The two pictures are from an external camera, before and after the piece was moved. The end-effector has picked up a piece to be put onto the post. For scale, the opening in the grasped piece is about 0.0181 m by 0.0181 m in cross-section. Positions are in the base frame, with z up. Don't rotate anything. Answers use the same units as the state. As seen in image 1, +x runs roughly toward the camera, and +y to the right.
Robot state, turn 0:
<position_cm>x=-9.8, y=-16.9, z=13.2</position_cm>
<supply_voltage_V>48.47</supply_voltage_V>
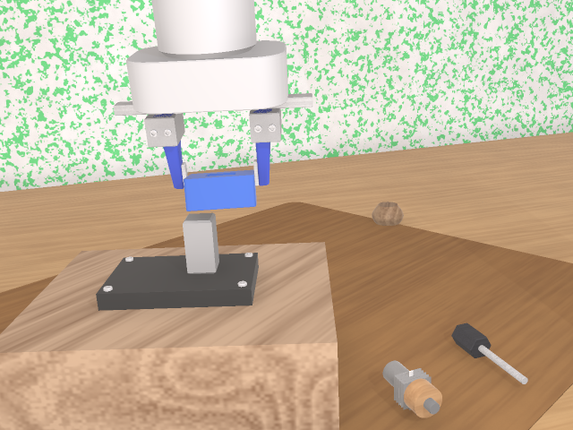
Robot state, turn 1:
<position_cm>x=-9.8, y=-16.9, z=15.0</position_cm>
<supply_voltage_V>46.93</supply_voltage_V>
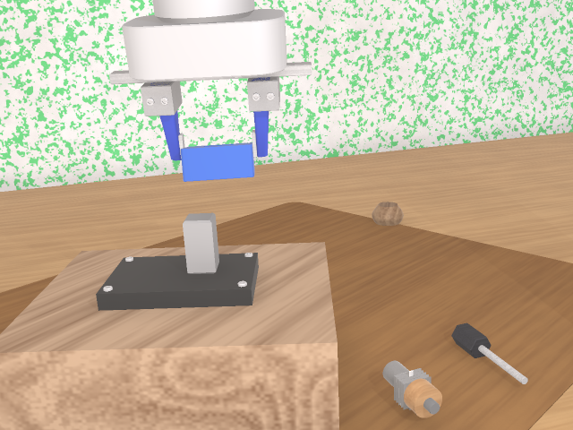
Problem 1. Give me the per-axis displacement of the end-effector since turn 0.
x=0.0, y=0.0, z=1.8

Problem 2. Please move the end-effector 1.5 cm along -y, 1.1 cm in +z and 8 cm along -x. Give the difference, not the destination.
x=-8.0, y=-1.5, z=1.1

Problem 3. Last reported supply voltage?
46.93 V
